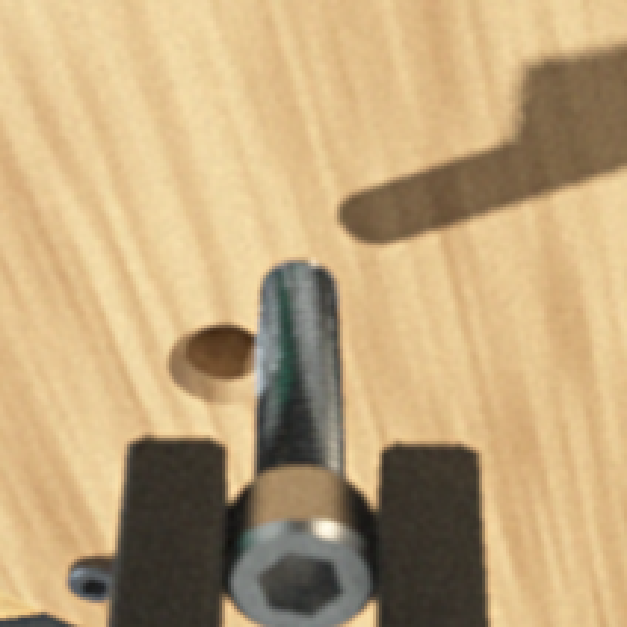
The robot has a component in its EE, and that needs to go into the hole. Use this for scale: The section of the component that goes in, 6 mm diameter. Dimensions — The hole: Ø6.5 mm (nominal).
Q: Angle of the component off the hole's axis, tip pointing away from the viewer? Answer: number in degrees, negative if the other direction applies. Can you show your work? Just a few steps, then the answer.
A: If it were straight, the component would be seen about 45° from end-on
It's seen about 35° from end-on
Its back end leans 45 - 35 = 10° toward the viewer, so its tip points away from the viewer
=> 10
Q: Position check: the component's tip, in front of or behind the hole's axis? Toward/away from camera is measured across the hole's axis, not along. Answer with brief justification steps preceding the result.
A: Tip at [299, 290], hole at [225, 365]
Gap along the axis ≈ 6.0 mm
Pushed straight in, it lands at [300, 233]
Its miss has a component of 134.8 px toward the viewer
Scale that way ≈ 9.23 px/mm
Offset = 134.8 / 9.23 = 14.6 mm
=> in front
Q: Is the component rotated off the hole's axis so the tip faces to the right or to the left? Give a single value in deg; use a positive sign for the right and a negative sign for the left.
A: -1
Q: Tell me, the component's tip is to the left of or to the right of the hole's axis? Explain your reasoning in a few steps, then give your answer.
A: Tip at [299, 290], hole at [225, 365]
Gap along the axis ≈ 6.0 mm
Pushed straight in, it lands at [300, 233]
Its miss has a component of 69.1 px to the right
Scale that way ≈ 13.02 px/mm
Offset = 69.1 / 13.02 = 5.3 mm
=> right
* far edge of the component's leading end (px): [297, 322]
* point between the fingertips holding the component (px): [302, 477]
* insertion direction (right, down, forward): [0.01, -0.66, 0.75]
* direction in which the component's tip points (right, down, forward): [-0.01, -0.52, 0.85]
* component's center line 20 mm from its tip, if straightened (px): [293, 509]
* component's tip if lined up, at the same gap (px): [221, 422]
